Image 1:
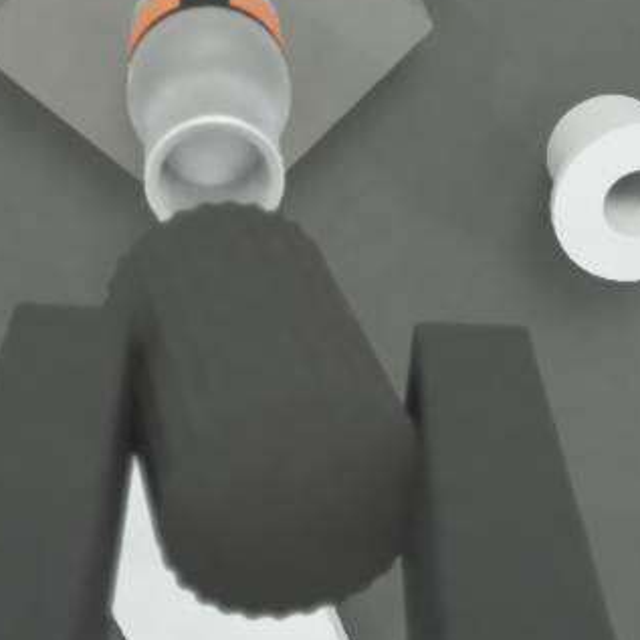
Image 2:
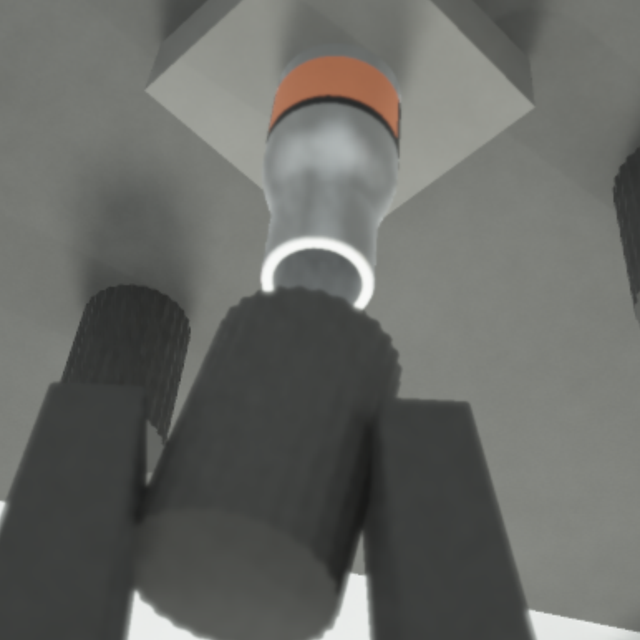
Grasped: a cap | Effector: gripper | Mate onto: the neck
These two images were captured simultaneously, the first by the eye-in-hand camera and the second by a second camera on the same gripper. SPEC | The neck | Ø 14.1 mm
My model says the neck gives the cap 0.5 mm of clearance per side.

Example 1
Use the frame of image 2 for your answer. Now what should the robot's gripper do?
Swing the cap's tail end 9° to the right, pivoting on its leading end. Shift the cap 3.9 mm away from the viewer. Then push it straight on.
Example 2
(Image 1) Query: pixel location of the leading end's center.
(218, 303)
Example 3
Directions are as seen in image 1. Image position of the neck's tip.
(214, 182)
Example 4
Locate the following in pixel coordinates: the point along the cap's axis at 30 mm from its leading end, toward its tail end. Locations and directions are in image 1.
(294, 502)
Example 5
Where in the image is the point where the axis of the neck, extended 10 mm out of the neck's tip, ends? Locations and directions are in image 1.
(217, 227)
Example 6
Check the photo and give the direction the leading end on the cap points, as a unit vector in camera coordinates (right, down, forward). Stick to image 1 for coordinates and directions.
[-0.28, -0.43, 0.86]
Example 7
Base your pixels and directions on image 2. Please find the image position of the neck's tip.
(317, 283)
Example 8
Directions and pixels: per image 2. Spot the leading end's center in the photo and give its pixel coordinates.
(308, 359)
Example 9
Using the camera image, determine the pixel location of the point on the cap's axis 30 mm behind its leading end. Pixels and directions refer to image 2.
(231, 577)
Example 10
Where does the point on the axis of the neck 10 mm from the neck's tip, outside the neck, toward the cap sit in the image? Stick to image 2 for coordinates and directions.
(310, 337)
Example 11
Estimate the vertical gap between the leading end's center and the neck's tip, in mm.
17.8 mm
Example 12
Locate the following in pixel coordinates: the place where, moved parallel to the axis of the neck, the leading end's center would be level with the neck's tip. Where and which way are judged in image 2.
(320, 259)
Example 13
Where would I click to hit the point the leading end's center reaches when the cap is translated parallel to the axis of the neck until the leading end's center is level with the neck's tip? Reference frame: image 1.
(213, 216)
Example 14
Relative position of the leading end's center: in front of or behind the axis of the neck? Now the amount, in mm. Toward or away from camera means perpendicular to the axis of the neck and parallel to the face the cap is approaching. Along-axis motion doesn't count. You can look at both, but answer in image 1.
behind, 3.8 mm
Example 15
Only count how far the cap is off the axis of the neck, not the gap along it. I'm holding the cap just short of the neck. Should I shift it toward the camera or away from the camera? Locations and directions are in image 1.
I should shift it toward the camera.
